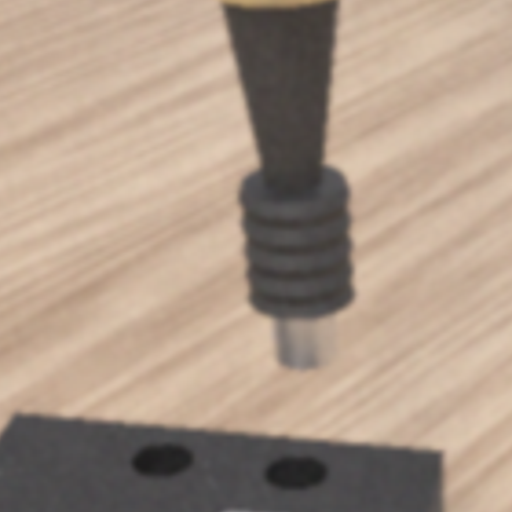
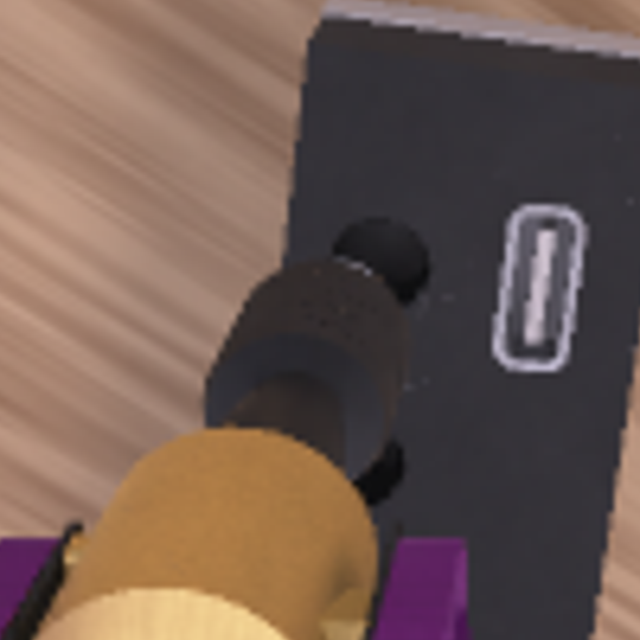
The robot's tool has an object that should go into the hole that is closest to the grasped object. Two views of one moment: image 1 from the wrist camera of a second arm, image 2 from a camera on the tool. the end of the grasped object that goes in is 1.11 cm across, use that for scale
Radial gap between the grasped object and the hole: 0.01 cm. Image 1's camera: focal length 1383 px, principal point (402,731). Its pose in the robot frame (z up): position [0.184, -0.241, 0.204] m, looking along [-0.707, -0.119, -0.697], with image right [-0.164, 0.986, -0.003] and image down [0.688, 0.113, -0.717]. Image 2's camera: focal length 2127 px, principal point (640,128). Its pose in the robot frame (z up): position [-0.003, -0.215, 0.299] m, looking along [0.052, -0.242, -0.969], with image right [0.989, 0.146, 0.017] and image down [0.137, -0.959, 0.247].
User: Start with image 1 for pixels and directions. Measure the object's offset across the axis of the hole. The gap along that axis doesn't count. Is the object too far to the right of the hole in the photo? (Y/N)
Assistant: Y

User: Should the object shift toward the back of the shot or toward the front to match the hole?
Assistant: Toward the front
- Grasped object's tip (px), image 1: (306,354)
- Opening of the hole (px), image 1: (296,471)
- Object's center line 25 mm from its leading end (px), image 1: (295,207)
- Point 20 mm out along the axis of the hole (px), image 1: (289,370)
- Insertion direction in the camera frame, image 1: [0.00, 0.72, 0.70]
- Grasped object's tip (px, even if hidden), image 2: (338,307)
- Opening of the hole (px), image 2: (379,267)
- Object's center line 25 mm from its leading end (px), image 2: (301,399)
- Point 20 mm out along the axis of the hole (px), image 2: (360,325)
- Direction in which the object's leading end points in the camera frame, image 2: [0.00, -0.26, 0.96]
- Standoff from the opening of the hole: 21.8 mm
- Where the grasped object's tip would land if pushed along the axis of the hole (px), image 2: (361,244)
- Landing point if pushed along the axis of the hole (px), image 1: (312,465)
